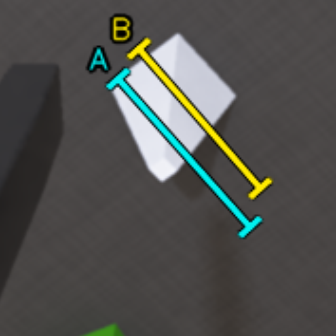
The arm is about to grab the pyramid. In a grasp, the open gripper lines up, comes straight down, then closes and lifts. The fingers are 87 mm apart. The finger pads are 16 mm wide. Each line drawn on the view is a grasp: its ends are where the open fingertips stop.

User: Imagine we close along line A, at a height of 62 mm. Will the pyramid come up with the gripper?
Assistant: No.
